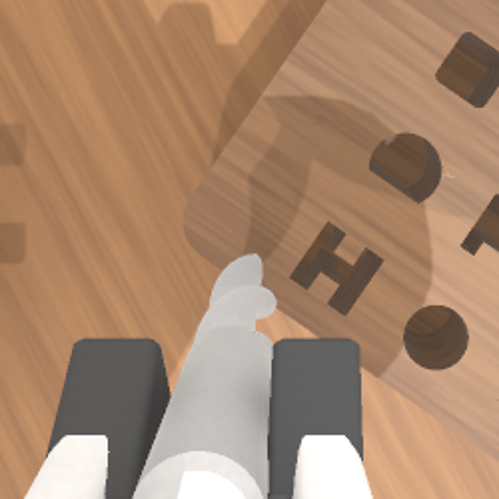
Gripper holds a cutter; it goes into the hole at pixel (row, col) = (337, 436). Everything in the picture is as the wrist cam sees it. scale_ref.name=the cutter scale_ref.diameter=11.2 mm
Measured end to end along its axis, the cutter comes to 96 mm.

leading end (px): (247, 282)
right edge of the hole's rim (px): (468, 337)
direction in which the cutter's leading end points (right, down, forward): [-0.05, 0.04, 1.00]
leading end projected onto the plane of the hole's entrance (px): (250, 273)
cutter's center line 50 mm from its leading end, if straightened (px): (212, 374)
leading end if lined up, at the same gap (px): (441, 350)
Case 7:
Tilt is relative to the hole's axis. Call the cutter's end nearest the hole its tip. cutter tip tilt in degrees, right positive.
-3
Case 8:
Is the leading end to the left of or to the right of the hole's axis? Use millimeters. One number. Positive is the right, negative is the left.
-36
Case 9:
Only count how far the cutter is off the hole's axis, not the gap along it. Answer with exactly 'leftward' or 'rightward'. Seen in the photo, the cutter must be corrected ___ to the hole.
rightward
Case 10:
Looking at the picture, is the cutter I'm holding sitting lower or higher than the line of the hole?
higher
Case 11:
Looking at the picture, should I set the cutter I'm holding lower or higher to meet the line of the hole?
lower
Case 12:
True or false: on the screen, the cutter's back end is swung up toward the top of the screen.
True
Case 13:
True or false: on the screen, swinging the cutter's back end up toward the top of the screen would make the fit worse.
True
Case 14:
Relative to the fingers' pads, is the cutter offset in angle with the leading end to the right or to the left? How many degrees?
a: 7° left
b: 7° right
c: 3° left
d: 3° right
c
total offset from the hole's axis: 38 mm
